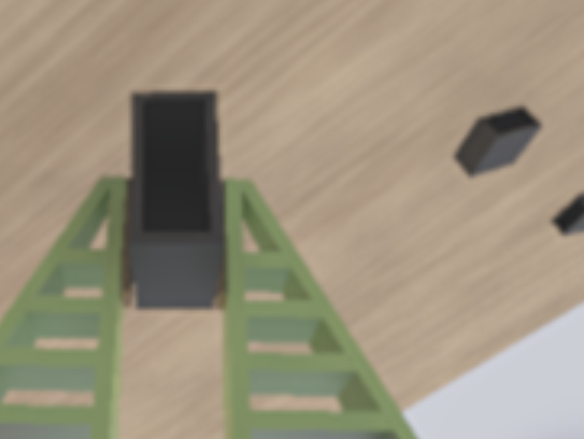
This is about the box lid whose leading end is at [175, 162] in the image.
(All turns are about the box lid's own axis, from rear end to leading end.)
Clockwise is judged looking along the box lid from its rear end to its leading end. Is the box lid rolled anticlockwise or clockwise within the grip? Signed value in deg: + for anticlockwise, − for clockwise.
-2

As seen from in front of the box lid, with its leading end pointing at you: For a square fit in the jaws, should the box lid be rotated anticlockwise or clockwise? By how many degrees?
2° clockwise

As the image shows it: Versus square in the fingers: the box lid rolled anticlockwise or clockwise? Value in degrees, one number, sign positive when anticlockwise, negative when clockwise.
2
